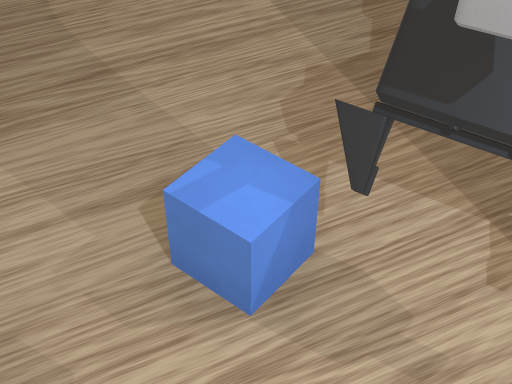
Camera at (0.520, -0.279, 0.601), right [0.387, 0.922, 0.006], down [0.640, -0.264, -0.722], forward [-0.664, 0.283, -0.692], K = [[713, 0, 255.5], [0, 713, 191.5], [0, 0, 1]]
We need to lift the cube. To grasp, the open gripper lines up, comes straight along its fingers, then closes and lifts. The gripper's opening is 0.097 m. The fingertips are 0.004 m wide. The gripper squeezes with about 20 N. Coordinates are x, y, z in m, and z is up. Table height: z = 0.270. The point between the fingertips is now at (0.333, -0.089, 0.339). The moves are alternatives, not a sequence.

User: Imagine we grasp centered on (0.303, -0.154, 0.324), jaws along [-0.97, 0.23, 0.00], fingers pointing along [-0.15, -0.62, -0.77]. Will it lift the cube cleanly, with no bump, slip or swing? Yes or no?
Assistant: No

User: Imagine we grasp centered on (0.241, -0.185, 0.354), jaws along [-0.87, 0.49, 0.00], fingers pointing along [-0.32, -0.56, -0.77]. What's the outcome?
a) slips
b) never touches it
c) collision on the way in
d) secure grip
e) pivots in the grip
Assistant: b

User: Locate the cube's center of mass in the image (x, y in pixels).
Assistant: (242, 223)
